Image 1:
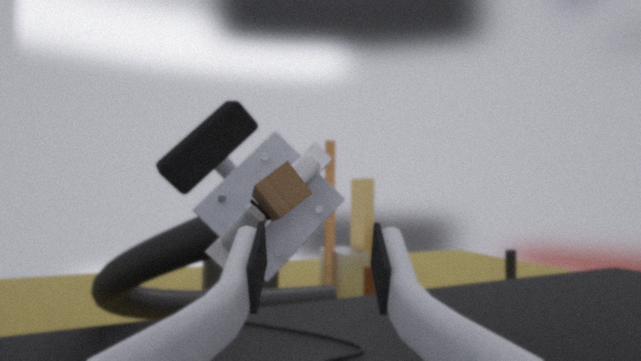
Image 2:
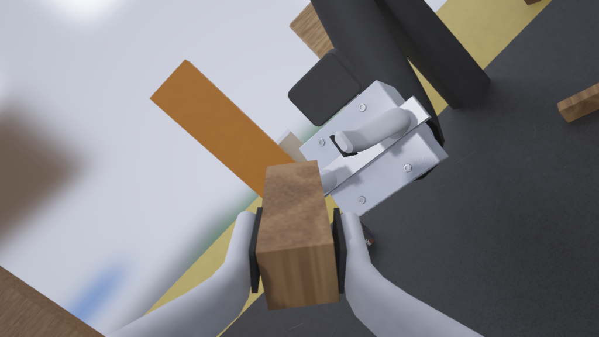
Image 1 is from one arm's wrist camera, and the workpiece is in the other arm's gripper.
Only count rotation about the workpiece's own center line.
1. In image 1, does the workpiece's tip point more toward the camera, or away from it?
toward
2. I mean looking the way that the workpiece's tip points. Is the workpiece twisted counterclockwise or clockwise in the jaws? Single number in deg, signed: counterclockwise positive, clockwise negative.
8
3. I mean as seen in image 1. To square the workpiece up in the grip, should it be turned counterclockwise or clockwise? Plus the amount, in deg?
8° counterclockwise
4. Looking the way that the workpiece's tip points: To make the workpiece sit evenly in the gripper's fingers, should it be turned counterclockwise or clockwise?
clockwise
